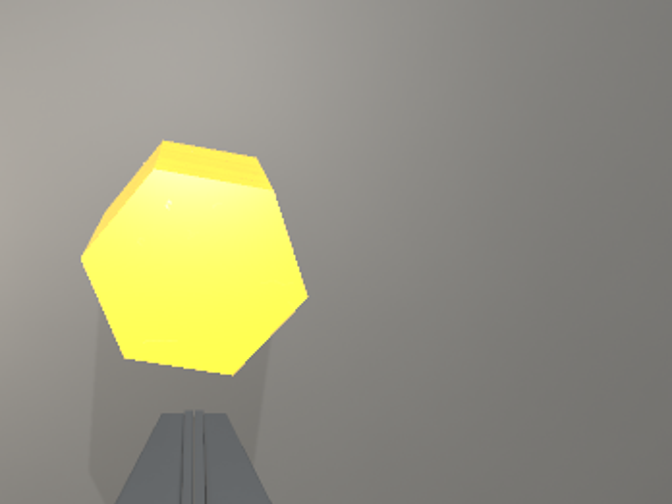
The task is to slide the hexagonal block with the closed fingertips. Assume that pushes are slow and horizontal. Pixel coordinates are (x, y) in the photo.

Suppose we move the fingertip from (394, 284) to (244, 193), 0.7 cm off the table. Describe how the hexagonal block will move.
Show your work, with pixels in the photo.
In the photo, it goes mostly left.
The center of mass is at (195, 250). Projected to the push's height, it's at (195, 236).
The push's line passes above the center of mass.
Pushing left, above the center of mass, turns it counterclockwise.
Answer: It slides, and turns counterclockwise by about 30° (seen from above).
